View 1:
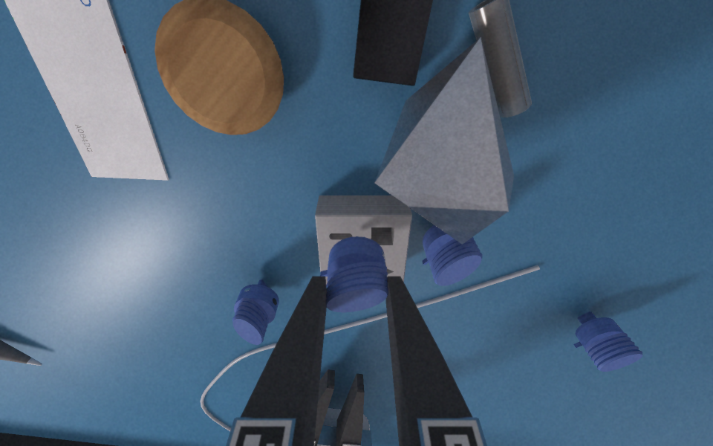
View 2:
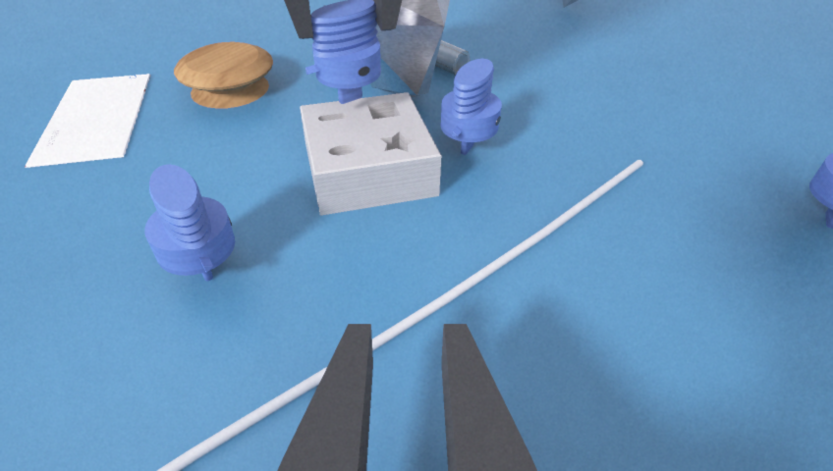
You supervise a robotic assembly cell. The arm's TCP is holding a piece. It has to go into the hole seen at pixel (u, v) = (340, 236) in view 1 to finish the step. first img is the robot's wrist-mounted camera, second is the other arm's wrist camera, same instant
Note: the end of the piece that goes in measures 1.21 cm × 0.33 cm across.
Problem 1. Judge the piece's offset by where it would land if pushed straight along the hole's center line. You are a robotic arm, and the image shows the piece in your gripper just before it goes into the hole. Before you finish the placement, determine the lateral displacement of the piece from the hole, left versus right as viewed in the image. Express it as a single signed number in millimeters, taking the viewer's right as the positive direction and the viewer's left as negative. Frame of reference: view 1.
+9.4 mm
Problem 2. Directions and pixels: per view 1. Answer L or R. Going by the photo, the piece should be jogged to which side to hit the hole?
L
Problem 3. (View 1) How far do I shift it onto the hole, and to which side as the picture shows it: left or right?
9.4 mm to the left
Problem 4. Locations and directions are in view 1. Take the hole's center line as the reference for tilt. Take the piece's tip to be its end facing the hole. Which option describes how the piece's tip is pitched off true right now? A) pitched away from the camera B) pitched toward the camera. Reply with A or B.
B
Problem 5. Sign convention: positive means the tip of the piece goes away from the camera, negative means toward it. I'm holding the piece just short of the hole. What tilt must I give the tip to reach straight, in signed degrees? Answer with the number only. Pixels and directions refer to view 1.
2
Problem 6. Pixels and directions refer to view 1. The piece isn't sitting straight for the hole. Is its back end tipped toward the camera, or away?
Away
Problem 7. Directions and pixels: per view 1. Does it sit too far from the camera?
No.
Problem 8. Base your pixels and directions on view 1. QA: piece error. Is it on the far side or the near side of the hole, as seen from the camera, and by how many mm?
Near side, 2.4 mm
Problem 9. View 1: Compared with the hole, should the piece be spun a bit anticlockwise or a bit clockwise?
clockwise
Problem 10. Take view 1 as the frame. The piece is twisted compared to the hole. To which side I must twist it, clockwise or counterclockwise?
Clockwise
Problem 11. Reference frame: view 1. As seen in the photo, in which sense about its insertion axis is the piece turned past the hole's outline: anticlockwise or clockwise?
anticlockwise
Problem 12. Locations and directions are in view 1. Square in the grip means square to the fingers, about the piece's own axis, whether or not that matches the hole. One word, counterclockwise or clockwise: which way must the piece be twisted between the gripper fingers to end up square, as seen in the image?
clockwise
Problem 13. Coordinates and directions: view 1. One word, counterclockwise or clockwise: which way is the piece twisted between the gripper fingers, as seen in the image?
counterclockwise
